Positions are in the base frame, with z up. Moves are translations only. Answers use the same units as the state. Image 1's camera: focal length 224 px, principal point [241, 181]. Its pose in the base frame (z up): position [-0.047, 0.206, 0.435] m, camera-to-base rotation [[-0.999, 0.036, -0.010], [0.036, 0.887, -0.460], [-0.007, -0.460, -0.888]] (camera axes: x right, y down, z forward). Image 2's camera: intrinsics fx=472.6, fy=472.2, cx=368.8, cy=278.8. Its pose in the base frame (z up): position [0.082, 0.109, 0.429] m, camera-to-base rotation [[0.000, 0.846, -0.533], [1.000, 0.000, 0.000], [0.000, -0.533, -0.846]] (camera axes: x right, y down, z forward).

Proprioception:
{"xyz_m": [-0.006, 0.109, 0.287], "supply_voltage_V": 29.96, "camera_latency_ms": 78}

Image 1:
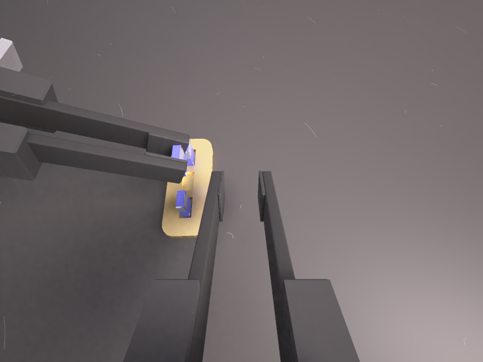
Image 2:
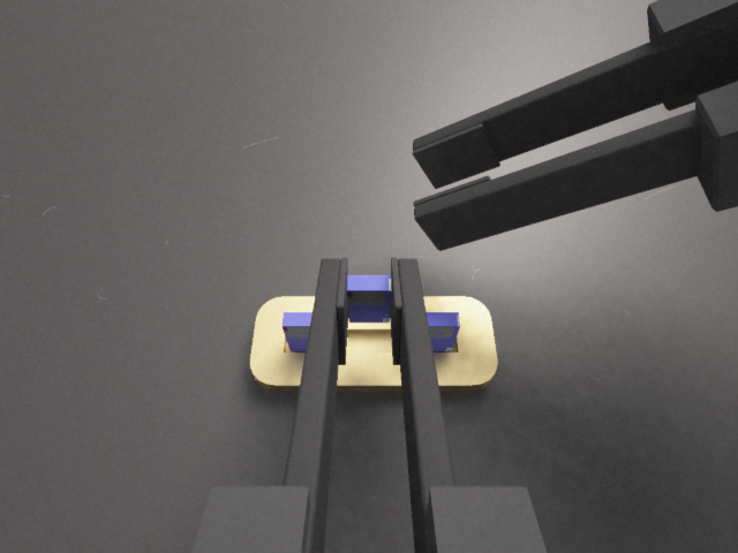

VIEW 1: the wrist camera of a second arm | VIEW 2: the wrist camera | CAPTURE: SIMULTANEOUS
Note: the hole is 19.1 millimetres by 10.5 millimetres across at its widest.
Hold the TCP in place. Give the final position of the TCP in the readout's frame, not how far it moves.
[-0.006, 0.109, 0.287]
